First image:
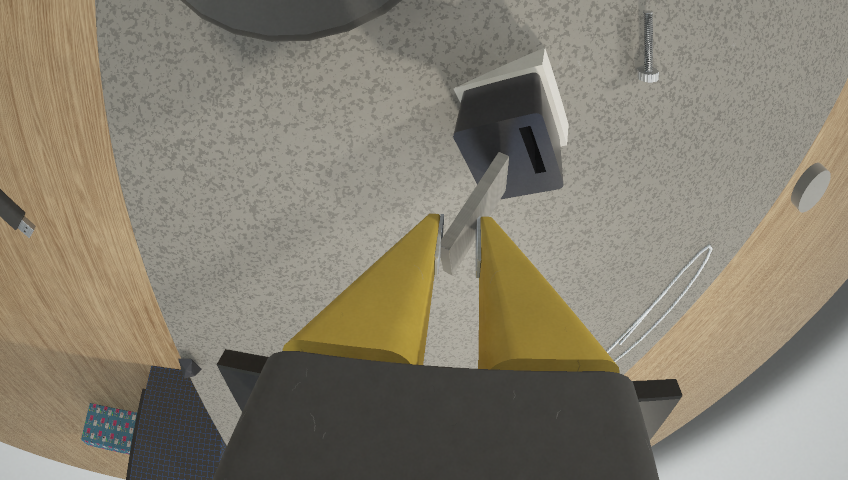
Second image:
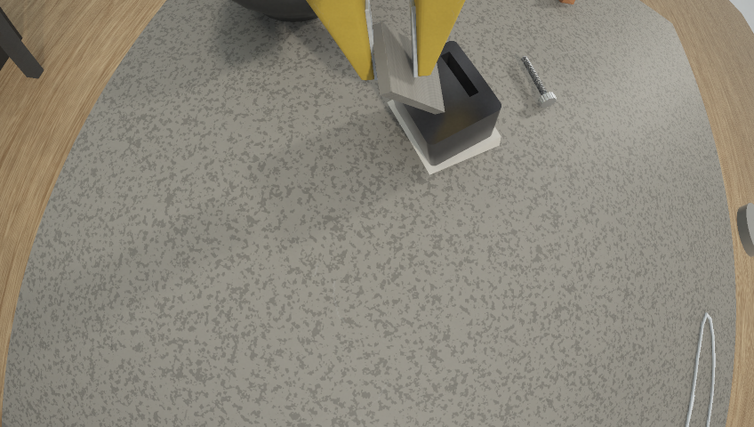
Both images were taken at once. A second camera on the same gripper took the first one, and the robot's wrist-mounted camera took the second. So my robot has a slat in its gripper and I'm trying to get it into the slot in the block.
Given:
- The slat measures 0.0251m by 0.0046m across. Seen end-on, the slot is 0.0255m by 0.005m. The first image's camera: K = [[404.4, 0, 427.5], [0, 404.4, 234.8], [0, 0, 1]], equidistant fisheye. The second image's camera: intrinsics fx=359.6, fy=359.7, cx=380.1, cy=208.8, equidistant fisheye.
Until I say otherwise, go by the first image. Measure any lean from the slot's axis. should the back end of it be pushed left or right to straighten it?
right
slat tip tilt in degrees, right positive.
23.6
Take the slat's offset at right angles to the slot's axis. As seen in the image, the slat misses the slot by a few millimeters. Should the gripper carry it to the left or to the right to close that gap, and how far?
To the right, 13 mm
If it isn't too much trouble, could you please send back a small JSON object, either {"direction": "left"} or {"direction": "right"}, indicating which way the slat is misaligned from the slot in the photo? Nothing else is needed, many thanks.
{"direction": "left"}
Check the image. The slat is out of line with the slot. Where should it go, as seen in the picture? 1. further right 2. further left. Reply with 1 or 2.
1
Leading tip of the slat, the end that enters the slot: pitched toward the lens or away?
Toward the lens
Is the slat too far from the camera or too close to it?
Too far from the camera, by 7 mm.
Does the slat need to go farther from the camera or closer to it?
Closer to the camera, by 7 mm.
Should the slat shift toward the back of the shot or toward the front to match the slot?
Toward the front
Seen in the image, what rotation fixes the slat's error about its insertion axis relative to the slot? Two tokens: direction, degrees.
anticlockwise 24.3
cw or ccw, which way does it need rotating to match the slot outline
ccw
